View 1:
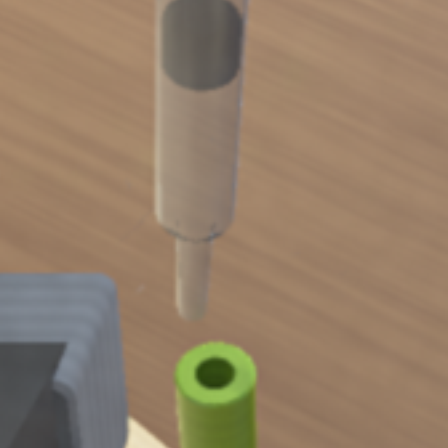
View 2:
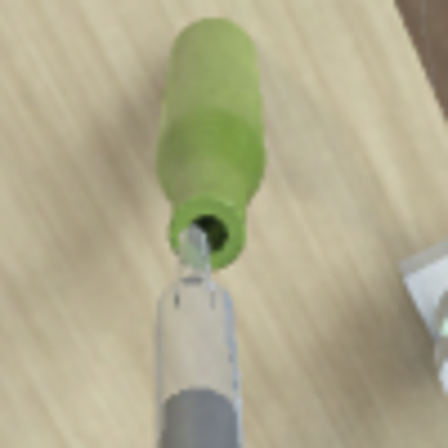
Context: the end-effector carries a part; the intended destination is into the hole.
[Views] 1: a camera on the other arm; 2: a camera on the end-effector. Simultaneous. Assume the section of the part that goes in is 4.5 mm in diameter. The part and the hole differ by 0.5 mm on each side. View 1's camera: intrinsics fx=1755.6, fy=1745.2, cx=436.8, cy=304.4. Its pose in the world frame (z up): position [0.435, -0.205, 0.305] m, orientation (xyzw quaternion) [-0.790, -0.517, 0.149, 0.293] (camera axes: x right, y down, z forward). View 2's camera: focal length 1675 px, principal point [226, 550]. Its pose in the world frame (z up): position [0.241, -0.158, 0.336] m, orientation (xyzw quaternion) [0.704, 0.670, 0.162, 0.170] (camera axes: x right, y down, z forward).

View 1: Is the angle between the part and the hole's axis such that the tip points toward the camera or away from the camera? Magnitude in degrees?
Away, 5 degrees

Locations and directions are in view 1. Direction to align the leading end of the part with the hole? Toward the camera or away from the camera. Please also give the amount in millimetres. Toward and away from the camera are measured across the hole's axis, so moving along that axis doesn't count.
Toward, 2.1 mm

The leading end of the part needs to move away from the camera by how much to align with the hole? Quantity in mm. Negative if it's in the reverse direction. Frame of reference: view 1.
-2.1

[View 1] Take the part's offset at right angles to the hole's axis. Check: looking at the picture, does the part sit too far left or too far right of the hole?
Too far left

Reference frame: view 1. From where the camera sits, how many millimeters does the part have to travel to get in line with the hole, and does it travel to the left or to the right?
2.4 mm, to the right

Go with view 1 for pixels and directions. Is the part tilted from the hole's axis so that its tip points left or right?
Left

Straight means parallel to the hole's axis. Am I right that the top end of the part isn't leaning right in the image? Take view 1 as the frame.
No
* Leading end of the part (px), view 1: [192, 309]
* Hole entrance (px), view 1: [215, 373]
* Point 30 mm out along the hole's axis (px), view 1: [206, 224]
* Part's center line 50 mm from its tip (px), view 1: [201, 48]
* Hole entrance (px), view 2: [207, 234]
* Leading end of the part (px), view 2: [192, 239]
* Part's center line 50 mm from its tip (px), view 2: [198, 431]
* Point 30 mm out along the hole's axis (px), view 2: [204, 308]
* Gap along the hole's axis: 11.2 mm
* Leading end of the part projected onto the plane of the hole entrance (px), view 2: [194, 215]
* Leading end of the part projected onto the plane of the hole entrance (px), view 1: [195, 361]

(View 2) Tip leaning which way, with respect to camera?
Toward the camera.

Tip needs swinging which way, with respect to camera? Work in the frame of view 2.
Away from the camera.
